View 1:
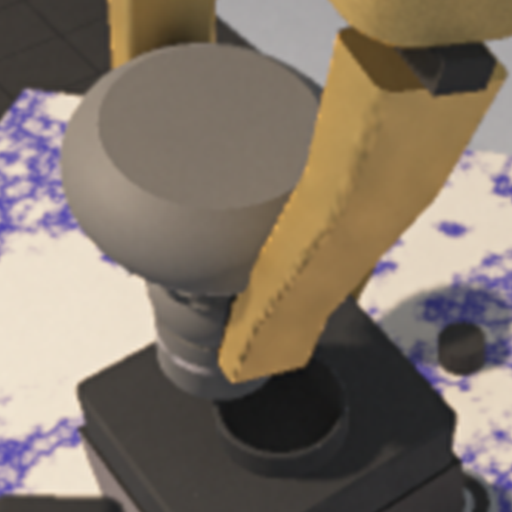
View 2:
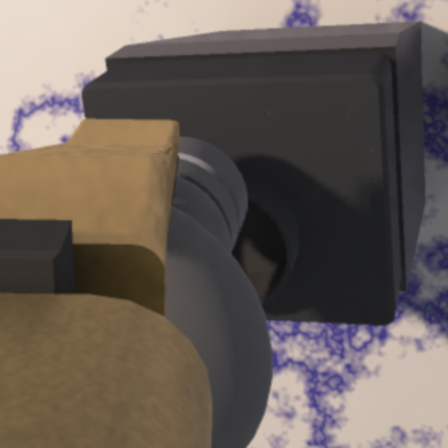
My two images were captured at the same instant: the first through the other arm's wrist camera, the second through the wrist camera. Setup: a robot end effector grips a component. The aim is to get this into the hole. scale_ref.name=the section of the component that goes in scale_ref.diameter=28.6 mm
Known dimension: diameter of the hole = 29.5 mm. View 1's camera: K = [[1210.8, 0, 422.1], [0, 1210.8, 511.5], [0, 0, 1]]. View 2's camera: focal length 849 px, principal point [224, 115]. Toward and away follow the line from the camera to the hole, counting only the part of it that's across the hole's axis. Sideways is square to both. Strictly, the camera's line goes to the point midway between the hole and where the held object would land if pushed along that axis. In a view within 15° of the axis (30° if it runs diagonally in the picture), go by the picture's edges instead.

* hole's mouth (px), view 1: [280, 400]
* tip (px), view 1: [218, 352]
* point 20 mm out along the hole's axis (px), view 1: [278, 350]
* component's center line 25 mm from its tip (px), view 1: [217, 284]
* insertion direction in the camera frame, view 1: [-0.07, 0.48, 0.88]
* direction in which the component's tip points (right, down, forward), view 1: [-0.13, 0.48, 0.87]
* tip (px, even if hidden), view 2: [186, 193]
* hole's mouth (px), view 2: [225, 251]
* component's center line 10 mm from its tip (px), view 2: [175, 212]
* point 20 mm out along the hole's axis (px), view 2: [201, 293]
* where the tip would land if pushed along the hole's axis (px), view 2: [193, 184]
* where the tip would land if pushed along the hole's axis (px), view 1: [220, 364]
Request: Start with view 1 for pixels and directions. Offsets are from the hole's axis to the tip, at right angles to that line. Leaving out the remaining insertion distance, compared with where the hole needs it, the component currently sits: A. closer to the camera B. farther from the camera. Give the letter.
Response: B
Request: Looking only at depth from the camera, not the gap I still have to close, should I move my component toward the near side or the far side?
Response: Toward the near side.
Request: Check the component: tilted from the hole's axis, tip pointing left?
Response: yes
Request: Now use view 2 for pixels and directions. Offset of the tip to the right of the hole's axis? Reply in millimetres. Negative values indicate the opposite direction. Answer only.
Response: -14.7
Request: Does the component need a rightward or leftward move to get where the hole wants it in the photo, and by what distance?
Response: Rightward, 14.7 mm
